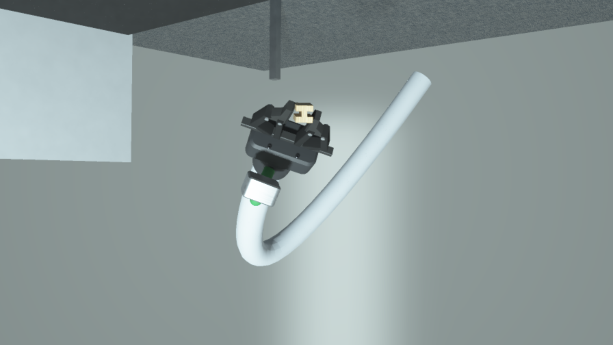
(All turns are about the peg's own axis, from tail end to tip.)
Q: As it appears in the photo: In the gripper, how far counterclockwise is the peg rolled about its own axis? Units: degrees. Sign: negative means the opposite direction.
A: 18

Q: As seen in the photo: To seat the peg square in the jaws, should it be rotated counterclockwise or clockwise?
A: clockwise

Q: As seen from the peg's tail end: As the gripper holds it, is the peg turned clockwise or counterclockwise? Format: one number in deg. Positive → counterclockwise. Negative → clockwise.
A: -18

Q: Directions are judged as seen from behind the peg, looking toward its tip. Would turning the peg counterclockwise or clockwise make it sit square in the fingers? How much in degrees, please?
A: counterclockwise, 18°
